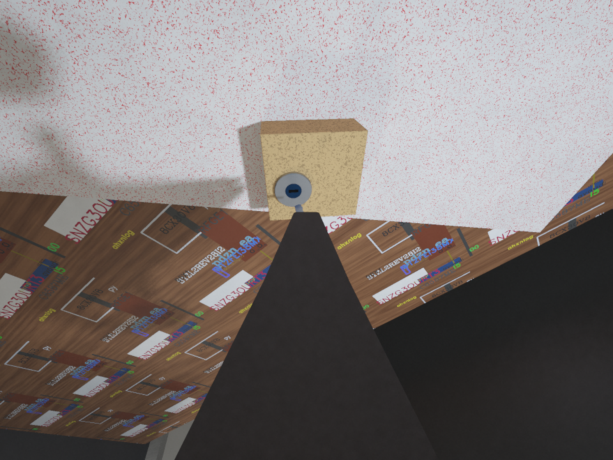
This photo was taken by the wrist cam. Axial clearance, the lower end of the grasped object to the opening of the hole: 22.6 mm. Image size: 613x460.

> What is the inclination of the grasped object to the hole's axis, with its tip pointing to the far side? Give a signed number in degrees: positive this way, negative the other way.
14
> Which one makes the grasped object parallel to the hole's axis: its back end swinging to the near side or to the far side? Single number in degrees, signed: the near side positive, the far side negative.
-14
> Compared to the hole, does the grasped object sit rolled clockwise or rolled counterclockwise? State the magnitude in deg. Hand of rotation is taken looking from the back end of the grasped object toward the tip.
Hard to tell from this view: somewhere between 24 deg clockwise and 5 deg counterclockwise. A closer look or another angle would help.
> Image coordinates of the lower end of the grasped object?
[299, 205]
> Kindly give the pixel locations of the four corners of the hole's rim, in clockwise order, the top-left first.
[288, 189], [298, 189], [298, 192], [288, 192]
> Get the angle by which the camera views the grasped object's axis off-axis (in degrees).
18
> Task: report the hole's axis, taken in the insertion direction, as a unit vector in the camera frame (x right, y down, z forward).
[-0.12, -0.60, 0.79]
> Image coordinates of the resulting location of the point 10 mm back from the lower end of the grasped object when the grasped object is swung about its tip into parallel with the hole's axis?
[300, 213]
